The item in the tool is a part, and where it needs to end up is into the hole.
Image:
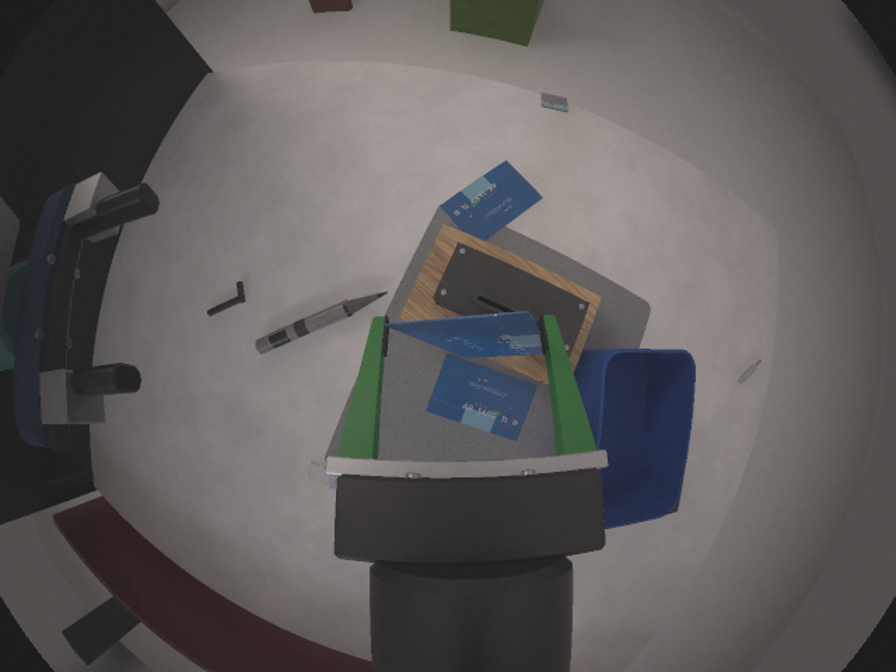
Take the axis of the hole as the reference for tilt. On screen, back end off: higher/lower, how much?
Higher, 9°
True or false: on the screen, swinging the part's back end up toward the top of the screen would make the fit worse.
True
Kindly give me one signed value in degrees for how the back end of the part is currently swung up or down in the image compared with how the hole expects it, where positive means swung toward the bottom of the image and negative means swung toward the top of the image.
-9°
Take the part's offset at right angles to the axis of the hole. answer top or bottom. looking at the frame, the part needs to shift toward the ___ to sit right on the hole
top
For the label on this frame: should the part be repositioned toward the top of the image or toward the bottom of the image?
Top
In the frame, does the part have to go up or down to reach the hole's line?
It has to go up in the frame.
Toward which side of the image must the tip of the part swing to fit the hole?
Left
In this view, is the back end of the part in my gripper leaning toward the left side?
Yes
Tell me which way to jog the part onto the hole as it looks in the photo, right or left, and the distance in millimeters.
Right, 9.6 millimeters
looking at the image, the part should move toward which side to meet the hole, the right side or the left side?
the right side
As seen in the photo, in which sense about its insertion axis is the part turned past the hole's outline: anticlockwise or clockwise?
anticlockwise
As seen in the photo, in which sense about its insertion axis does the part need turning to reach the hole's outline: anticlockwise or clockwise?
clockwise
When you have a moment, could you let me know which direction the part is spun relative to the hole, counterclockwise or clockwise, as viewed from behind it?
Counterclockwise
